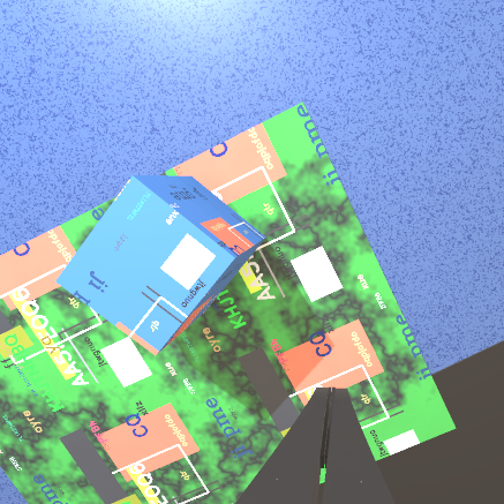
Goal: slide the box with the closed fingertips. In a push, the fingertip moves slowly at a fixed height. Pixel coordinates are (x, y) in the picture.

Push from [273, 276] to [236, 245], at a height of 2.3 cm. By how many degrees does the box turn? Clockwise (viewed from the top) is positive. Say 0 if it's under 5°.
-19
